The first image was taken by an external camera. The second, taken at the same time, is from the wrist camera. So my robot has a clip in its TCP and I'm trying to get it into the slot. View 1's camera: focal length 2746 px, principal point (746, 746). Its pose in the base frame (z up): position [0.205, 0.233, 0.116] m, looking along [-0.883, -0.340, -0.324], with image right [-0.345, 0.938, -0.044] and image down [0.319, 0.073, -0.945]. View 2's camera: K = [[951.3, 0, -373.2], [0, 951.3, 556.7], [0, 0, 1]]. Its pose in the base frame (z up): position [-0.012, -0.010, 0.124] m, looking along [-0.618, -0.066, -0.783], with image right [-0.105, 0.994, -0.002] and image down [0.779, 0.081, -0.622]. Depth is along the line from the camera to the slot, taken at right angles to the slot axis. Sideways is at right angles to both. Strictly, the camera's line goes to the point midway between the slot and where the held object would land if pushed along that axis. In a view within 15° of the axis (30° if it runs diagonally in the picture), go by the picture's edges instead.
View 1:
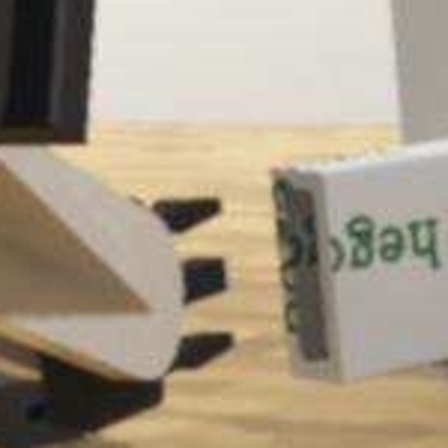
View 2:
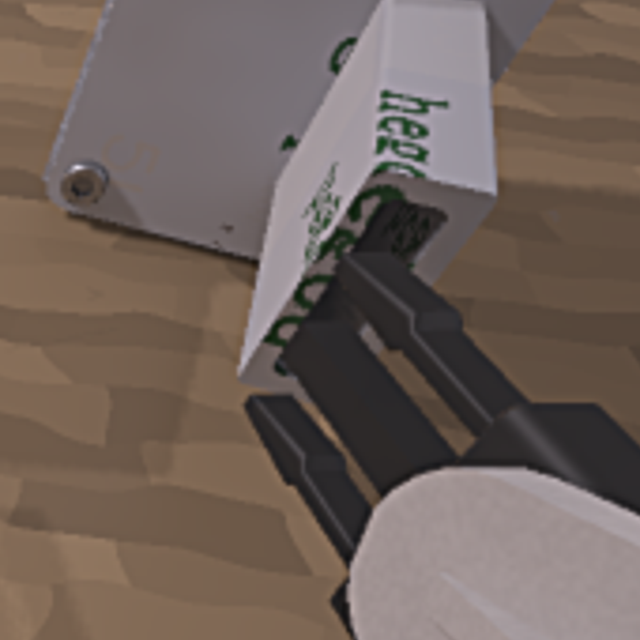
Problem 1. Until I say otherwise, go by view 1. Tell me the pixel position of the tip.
(211, 273)
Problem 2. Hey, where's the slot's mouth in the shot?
(306, 276)
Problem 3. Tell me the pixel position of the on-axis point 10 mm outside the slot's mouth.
(243, 288)
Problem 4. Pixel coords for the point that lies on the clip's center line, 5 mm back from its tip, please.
(194, 279)
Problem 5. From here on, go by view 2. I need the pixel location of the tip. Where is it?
(310, 335)
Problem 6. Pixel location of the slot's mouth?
(352, 299)
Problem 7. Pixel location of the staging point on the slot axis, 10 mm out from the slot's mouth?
(347, 353)
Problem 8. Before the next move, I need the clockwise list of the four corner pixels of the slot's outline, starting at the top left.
(386, 196), (454, 212), (323, 387), (267, 371)
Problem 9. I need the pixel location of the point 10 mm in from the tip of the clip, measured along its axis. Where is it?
(362, 402)
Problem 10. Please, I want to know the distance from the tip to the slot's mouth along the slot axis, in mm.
12
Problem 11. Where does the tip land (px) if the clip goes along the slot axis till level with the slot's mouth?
(319, 273)
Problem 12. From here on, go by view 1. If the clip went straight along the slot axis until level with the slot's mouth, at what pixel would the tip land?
(284, 259)
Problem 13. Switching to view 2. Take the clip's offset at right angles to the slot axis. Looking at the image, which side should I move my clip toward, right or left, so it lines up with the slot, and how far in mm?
Right, 3 mm
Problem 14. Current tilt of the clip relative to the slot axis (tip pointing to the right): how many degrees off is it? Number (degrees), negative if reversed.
-27
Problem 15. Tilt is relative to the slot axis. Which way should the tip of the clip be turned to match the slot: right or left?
Right
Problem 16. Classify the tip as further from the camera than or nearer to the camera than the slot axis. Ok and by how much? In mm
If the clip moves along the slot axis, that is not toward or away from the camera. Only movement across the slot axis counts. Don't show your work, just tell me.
3 mm nearer
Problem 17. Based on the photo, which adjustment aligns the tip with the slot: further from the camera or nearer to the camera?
Further
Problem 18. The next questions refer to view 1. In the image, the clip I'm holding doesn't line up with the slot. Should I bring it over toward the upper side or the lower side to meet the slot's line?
lower
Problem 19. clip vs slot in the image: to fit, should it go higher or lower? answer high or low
low
